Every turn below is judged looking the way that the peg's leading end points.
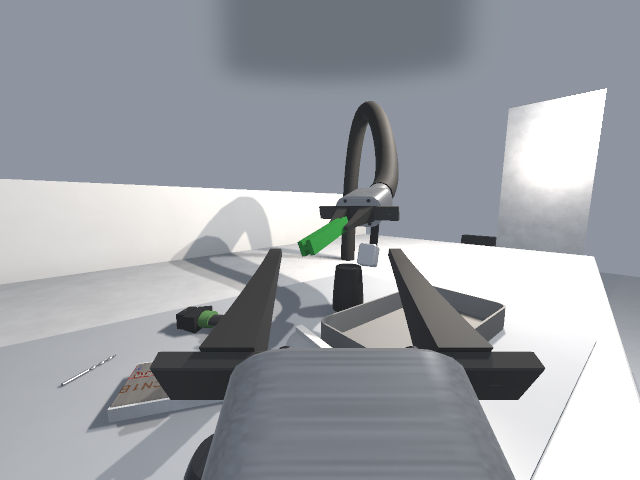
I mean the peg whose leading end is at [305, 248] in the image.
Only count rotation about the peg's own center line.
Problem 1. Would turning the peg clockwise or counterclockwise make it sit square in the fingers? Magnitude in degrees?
Counterclockwise, 14°
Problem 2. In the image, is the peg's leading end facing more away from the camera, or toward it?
Toward
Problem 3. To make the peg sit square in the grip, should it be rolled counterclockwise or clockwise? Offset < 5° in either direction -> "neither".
Counterclockwise
